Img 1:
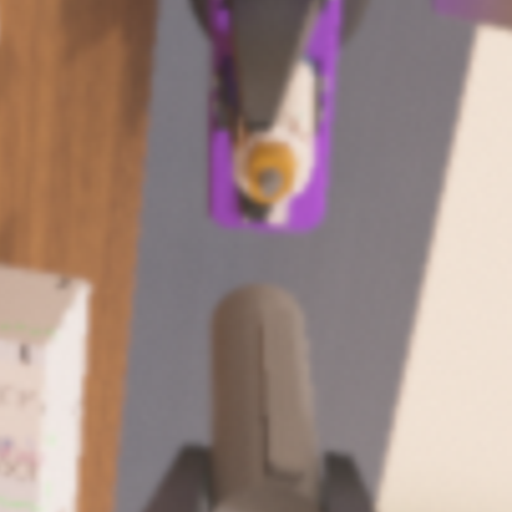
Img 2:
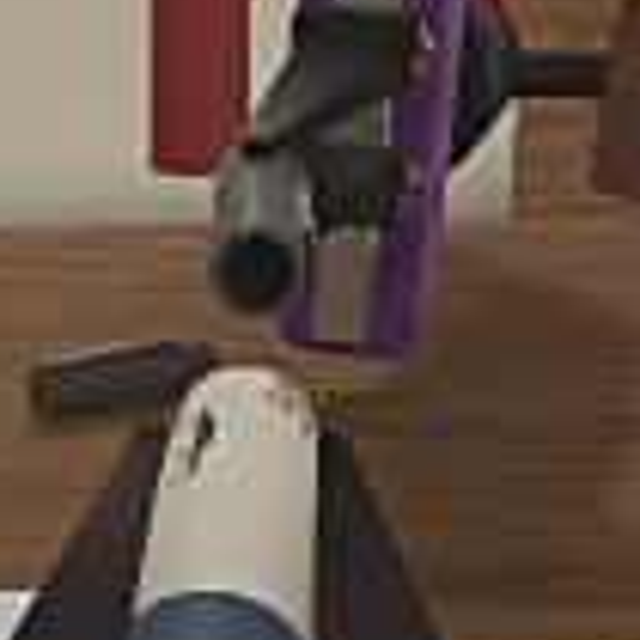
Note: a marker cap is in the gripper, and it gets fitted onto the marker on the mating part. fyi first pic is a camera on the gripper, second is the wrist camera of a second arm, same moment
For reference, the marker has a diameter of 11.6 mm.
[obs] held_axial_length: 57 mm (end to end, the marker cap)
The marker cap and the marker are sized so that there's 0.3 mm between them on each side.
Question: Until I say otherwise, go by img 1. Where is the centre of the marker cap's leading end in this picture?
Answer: [256, 323]
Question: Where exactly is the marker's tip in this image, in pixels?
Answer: [269, 190]
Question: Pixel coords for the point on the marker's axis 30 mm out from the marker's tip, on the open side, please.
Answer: [264, 247]
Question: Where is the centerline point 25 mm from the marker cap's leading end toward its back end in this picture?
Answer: [260, 402]
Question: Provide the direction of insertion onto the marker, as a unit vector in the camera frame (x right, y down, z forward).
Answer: [0.08, -0.54, 0.84]
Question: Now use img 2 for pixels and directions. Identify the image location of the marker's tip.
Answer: [250, 391]
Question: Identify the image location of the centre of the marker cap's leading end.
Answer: [256, 272]
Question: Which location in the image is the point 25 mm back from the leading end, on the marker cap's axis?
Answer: [256, 227]
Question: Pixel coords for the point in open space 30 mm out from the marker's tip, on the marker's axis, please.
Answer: [259, 324]
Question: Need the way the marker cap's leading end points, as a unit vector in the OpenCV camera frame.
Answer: [-0.05, 0.42, -0.90]
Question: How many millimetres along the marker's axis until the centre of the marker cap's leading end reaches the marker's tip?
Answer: 60 mm
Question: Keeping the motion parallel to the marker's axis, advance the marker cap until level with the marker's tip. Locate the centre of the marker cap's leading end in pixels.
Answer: [238, 390]
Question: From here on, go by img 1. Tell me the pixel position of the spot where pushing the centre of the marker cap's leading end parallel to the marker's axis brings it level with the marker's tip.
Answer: [269, 197]
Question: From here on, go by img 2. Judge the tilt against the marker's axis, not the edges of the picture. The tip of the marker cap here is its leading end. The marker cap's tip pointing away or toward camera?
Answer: away
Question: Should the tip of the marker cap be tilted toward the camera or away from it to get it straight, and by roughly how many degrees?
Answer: Toward the camera, 4°
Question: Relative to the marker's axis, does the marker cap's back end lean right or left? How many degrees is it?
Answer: 3° left
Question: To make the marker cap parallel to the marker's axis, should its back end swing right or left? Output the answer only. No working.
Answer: Right
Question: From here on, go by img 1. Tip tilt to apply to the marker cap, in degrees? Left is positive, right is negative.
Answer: -4°
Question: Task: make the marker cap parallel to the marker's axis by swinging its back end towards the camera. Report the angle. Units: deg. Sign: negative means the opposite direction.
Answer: 3
